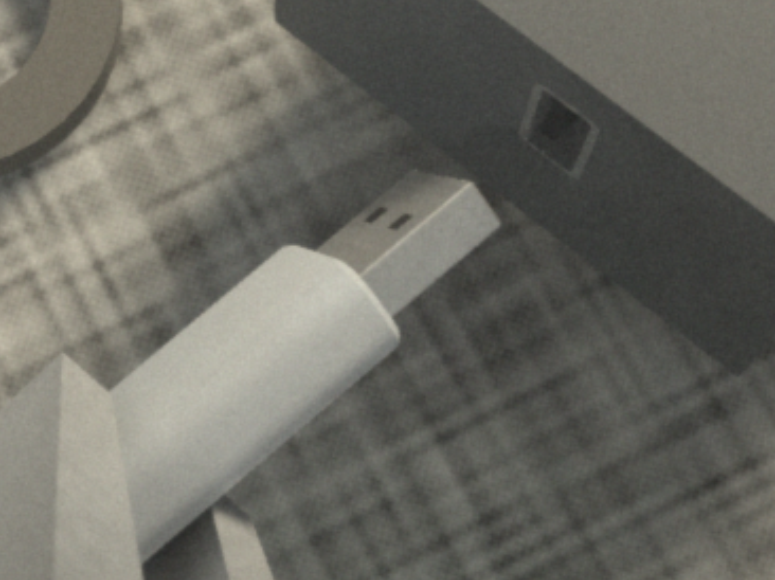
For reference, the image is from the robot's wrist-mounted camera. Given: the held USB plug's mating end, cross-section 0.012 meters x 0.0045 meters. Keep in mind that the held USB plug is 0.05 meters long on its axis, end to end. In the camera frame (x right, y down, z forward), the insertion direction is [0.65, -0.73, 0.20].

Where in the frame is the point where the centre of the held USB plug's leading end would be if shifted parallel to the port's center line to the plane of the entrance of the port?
(533, 105)
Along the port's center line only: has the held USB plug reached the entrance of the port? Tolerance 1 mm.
No
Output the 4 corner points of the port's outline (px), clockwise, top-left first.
(543, 88), (592, 125), (571, 173), (525, 138)
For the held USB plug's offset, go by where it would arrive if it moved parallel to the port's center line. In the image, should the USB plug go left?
No
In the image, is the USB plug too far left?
Yes
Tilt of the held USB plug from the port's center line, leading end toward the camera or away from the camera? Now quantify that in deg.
Toward, 1 deg
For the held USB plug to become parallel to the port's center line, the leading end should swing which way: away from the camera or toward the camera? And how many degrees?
Away, 1 deg
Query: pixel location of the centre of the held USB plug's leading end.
(457, 195)
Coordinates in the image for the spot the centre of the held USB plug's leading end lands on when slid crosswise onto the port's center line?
(481, 221)
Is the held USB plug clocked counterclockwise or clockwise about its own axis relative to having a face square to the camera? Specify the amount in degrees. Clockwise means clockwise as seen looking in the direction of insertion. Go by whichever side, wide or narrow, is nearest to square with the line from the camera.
Clockwise, 19 deg
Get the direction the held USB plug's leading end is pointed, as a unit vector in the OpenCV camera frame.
[0.77, -0.62, 0.16]
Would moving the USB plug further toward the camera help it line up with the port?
No
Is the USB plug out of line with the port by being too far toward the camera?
Yes
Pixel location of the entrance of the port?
(557, 131)
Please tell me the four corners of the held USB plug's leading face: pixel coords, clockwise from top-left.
(412, 168), (472, 179), (504, 224), (443, 210)
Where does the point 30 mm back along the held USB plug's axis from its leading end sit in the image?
(170, 436)
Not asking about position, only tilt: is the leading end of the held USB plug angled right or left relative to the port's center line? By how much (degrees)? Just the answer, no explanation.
Right, 9 deg
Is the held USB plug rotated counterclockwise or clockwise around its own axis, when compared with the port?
Clockwise
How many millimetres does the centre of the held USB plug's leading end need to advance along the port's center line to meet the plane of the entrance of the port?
10 mm
